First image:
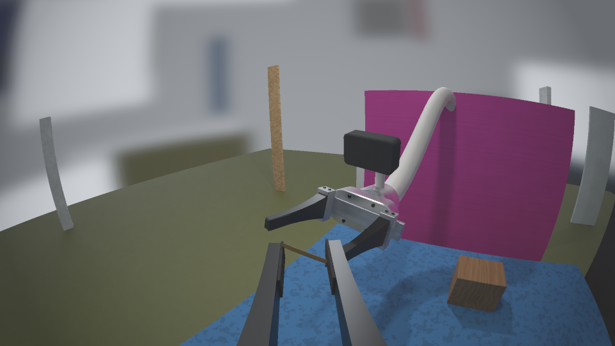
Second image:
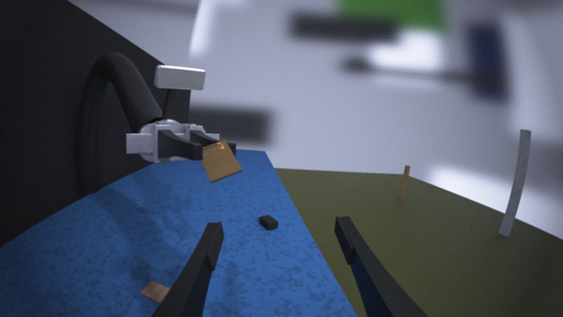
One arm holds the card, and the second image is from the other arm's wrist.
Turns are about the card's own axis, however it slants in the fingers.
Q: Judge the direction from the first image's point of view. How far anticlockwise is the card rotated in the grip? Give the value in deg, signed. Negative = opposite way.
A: -24
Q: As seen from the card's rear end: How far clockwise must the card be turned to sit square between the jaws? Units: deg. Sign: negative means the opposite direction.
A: -24
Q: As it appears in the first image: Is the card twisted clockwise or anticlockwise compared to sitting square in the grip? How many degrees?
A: clockwise, 24°
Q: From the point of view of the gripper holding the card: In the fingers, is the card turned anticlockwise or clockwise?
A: clockwise
